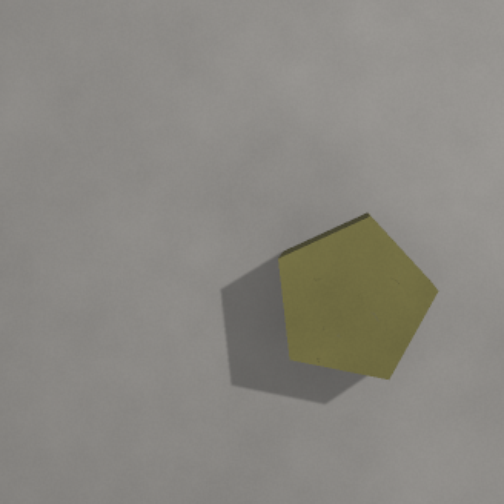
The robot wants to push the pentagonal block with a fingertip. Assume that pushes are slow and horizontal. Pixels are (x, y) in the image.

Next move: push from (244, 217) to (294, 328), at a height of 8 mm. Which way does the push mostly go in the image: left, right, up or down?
down

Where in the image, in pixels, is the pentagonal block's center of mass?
(352, 295)

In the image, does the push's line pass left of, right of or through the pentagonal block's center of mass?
Left of it

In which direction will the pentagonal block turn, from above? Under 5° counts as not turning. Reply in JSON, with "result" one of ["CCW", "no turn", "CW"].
{"result": "CCW"}
